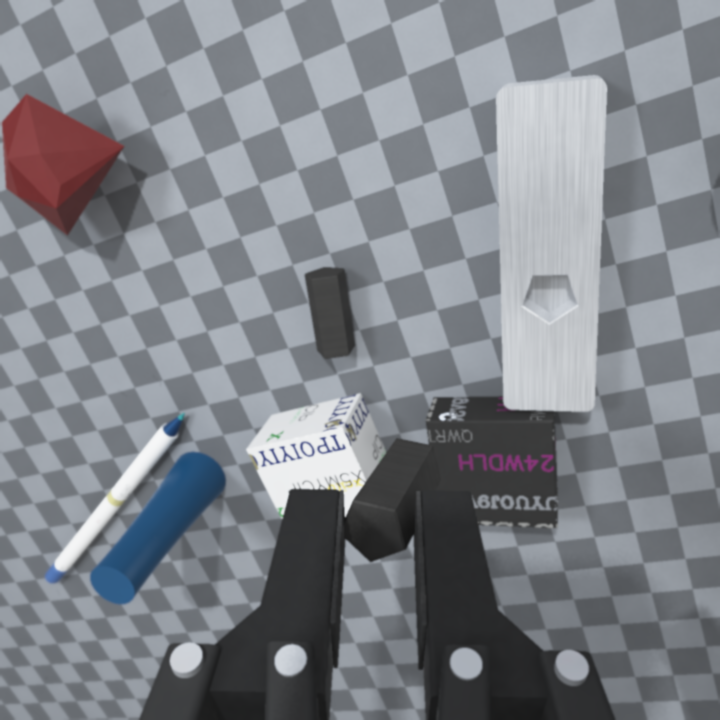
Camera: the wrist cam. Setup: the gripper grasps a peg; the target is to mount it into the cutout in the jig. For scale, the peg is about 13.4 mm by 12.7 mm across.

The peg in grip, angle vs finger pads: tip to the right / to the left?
right
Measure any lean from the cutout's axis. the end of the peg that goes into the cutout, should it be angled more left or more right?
left
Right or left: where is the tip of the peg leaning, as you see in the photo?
right
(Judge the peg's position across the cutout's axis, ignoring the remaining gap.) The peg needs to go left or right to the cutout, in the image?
Right
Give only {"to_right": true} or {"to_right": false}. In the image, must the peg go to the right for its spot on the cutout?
{"to_right": true}
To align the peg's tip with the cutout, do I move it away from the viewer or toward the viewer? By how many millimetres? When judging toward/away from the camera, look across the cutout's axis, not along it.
toward, 18.5 mm
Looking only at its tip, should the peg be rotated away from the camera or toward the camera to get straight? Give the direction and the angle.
Toward the camera, 6°
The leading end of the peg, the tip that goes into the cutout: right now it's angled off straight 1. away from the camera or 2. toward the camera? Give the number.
1
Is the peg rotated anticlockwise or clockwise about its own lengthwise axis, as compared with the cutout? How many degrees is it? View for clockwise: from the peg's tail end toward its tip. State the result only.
clockwise, 7 degrees
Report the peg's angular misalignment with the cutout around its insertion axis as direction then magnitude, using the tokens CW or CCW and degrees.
CW 7
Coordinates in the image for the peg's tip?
[413, 463]
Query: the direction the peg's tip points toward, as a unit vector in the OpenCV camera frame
[0.33, -0.31, 0.89]
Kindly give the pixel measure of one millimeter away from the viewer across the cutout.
3.3
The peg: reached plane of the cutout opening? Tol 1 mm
no
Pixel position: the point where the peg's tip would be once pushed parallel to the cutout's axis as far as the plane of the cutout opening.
[455, 338]
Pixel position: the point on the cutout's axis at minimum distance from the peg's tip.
[545, 417]
